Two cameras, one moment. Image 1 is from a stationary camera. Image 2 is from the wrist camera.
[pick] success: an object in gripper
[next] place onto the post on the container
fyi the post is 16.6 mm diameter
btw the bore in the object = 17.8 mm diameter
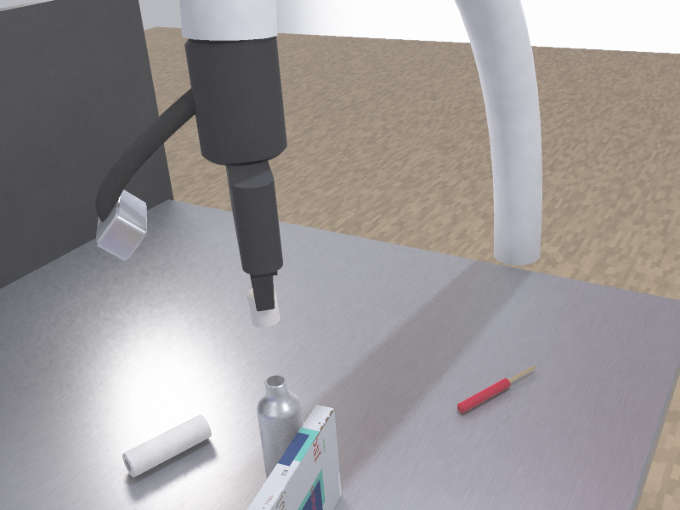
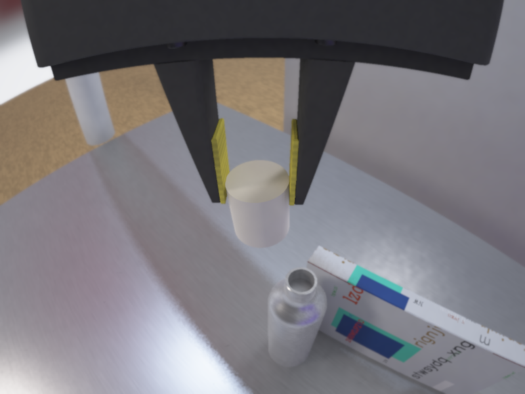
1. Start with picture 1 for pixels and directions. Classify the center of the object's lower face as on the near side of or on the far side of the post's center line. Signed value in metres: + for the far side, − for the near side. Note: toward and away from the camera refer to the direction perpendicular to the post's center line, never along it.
0.0190
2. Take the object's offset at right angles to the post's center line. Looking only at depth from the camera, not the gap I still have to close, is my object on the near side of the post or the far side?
It's on the far side.
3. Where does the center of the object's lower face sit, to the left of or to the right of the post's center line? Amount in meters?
0.0015 m left
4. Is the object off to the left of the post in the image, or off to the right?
It's off to the left.
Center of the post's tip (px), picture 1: (275, 380)
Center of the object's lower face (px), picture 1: (265, 320)
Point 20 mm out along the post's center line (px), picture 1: (272, 358)
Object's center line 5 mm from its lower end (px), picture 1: (264, 315)
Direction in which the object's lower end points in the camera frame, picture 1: [0.11, 0.90, 0.42]
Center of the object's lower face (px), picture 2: (261, 225)
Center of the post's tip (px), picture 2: (301, 280)
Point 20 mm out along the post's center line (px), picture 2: (305, 257)
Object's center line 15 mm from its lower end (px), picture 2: (259, 199)
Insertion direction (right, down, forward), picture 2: [0.01, 0.73, 0.68]
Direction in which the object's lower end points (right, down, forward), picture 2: [0.06, 0.71, 0.70]
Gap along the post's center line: 0.0420 m
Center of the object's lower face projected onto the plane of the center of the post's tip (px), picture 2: (263, 280)
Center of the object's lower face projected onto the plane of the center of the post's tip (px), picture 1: (271, 366)
